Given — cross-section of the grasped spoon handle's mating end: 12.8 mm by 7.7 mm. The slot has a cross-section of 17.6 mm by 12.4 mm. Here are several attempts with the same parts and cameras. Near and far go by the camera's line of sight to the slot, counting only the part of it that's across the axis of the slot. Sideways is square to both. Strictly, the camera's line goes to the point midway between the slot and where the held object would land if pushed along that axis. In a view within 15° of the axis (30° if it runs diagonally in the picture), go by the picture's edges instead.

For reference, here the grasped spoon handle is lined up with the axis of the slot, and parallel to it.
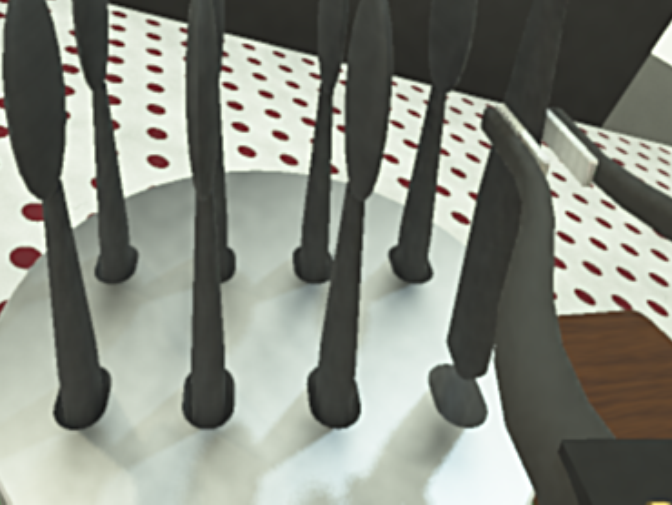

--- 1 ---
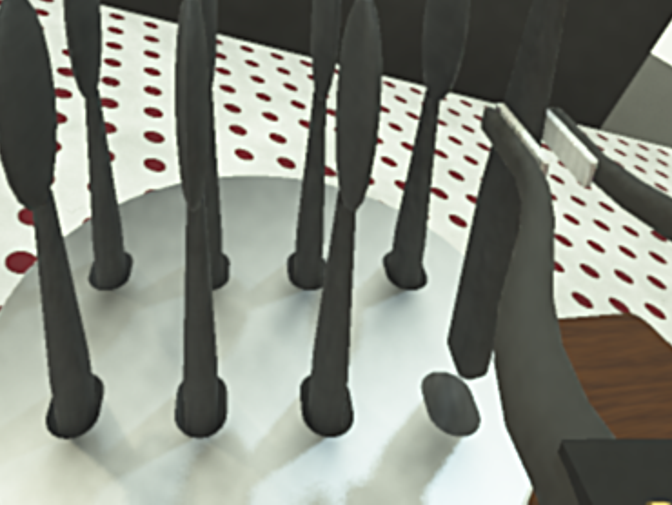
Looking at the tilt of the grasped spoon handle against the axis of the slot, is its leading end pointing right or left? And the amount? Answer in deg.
0°
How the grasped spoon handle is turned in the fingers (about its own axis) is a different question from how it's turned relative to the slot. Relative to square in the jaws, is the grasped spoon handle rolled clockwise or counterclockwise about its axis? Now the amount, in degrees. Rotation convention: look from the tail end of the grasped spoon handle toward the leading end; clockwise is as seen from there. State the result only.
0°
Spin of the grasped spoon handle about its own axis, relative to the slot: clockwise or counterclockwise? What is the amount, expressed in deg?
0°

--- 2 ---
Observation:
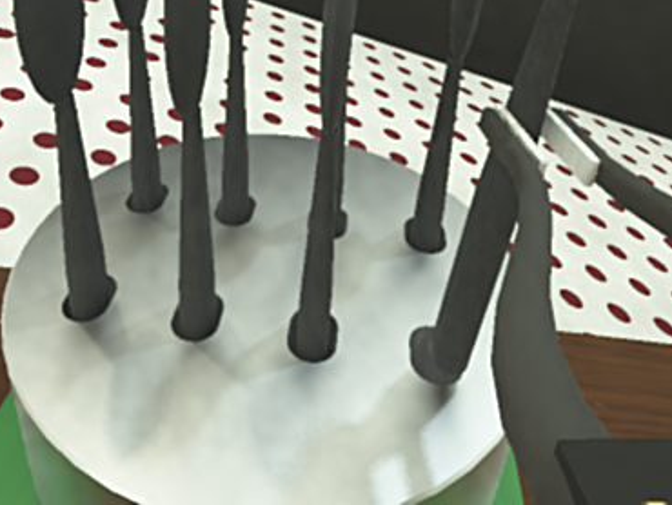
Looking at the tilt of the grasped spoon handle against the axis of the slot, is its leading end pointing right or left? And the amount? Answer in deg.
4° left
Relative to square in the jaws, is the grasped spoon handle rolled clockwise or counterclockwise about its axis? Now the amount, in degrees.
12° clockwise
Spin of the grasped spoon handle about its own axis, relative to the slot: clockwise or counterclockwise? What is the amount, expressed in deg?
0°

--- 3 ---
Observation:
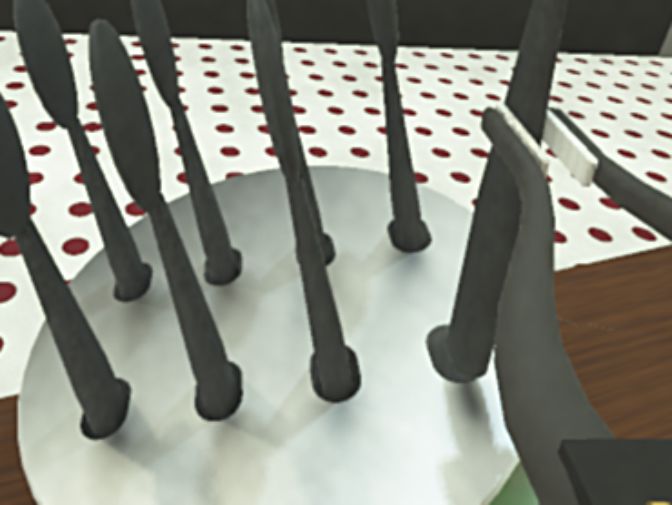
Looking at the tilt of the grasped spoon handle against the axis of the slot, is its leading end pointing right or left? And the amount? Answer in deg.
12° left
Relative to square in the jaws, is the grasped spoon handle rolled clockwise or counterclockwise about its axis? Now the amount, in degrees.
0°
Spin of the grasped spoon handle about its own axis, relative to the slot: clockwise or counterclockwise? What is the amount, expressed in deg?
0°

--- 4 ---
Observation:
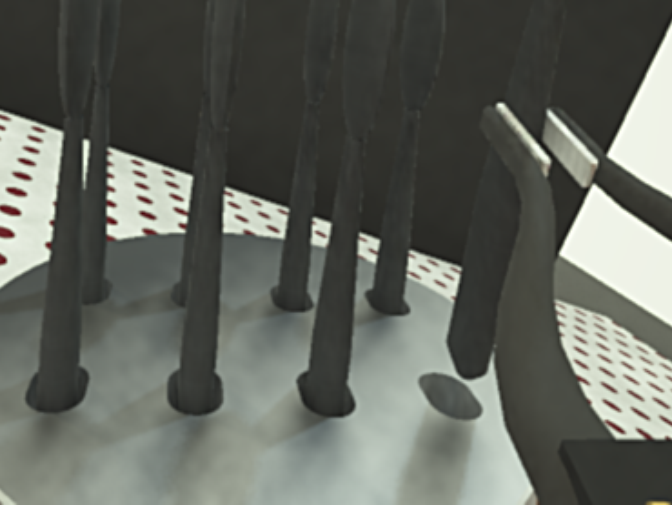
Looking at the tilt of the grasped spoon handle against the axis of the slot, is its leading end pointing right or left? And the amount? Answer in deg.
3° left
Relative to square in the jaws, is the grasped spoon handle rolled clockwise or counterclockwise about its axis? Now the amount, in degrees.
0°
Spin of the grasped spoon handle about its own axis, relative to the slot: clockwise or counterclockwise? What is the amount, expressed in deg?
4° clockwise

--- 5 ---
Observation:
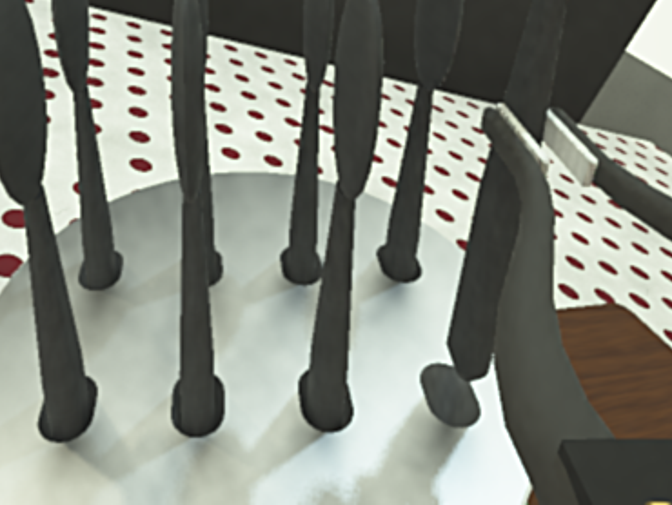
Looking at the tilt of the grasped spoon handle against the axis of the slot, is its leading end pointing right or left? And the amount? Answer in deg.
0°
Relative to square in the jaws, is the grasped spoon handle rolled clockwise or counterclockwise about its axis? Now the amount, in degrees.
2° counterclockwise
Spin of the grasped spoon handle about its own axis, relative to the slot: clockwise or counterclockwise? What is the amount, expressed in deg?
0°

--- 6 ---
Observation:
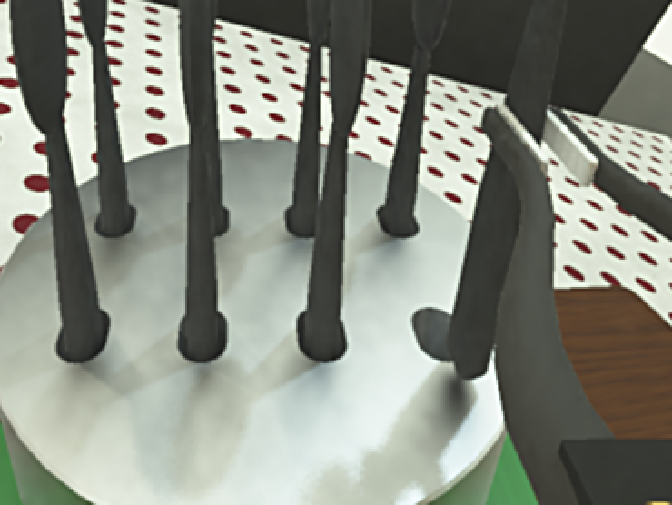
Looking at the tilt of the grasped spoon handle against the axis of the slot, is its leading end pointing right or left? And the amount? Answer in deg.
0°
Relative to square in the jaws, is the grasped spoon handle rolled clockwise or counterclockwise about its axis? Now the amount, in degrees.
0°
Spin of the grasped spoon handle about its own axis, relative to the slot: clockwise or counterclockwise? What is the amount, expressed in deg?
0°

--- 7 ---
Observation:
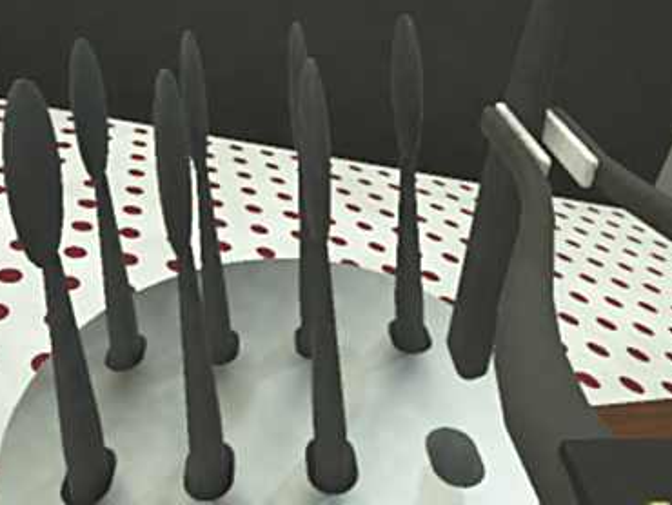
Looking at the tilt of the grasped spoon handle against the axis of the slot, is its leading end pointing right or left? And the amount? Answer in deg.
8° left
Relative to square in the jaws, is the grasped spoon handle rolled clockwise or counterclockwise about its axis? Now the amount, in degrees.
0°
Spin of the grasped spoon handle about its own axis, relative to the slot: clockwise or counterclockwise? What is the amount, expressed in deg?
1° counterclockwise
